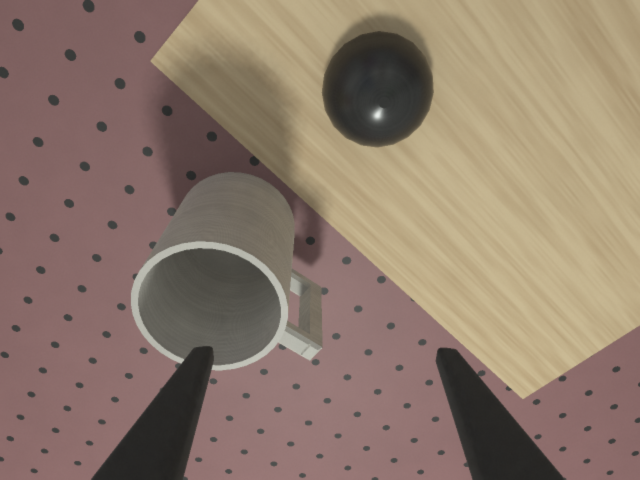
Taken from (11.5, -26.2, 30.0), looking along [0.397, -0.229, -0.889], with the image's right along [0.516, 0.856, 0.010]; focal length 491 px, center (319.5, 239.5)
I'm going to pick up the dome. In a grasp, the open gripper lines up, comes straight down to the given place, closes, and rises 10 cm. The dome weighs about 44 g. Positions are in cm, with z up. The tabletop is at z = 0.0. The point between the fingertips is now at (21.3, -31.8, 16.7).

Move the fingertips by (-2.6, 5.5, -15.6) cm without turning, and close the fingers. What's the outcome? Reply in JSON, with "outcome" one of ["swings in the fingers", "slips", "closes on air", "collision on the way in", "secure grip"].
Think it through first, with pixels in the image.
Open fingertips: (311, 106) and (444, 108)
Their height above the table: 1.2 cm
Way in: clear.
The fingers overlap it by 2.1 cm from their tips.
Width at the pads: 5.9 cm
Once gripped, the pads press on it about 25° from head-on.
Weight: about 44 g
Center of mass: (379, 95), 0.7 cm horizontally from the middle of where it's gripped
The pads can hold that.
Answer: {"outcome": "secure grip"}
